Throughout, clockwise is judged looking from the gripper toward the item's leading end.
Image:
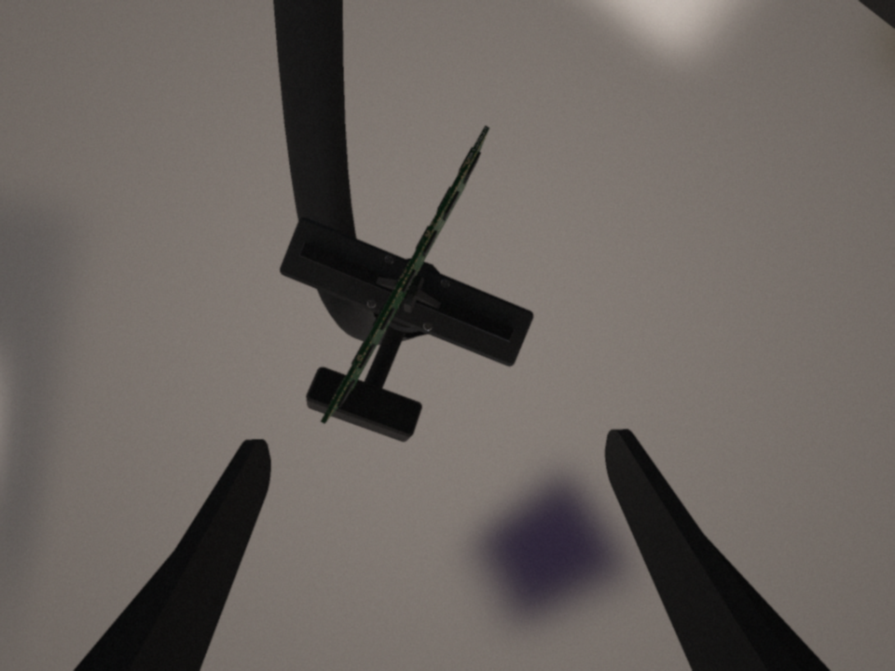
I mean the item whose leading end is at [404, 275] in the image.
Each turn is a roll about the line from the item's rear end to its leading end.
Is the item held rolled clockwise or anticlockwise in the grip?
anticlockwise
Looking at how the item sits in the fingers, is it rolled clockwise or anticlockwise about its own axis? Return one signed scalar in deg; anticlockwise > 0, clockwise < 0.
7.1
